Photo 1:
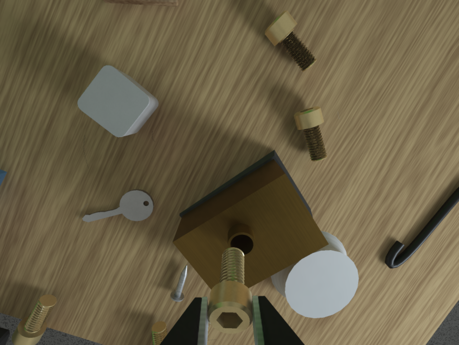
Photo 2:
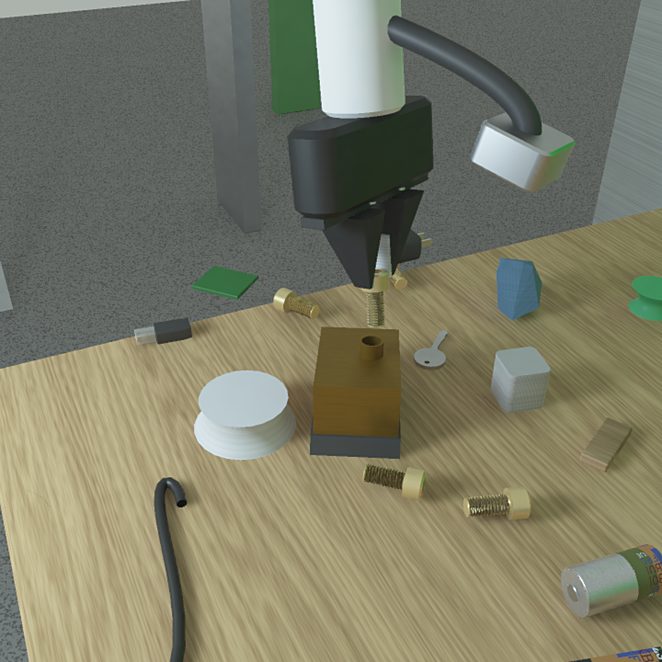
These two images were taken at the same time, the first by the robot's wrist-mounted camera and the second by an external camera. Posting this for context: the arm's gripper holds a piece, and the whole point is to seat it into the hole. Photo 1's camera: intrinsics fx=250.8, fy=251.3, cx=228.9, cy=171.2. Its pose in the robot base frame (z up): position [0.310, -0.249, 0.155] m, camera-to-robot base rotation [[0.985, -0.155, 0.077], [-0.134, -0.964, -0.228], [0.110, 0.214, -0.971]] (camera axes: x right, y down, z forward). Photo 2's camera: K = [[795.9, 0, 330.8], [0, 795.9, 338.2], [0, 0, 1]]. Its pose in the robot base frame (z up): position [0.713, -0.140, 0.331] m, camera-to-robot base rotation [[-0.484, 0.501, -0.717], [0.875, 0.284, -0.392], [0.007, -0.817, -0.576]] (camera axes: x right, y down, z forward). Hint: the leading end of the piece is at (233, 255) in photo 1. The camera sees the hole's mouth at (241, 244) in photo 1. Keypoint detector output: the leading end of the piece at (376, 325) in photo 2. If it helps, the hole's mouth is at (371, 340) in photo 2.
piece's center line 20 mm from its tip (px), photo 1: (231, 286)
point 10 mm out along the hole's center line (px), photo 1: (242, 255)
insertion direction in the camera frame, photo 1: [-0.01, -0.28, 0.96]
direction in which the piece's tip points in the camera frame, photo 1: [0.06, -0.40, 0.91]
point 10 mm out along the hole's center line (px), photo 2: (372, 327)
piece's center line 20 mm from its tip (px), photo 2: (375, 296)
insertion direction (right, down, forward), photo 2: [-0.01, 0.88, 0.48]
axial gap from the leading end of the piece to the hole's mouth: 9.7 mm
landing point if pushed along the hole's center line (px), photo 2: (375, 337)
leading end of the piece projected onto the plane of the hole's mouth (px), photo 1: (232, 245)
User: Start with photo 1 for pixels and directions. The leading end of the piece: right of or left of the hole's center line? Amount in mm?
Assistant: 5.1 mm left
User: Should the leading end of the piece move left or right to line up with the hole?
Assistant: right
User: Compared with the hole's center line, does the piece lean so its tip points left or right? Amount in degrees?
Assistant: 4.5° right
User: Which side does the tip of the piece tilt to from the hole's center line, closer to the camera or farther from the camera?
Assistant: closer
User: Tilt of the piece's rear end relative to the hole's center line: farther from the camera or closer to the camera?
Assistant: farther
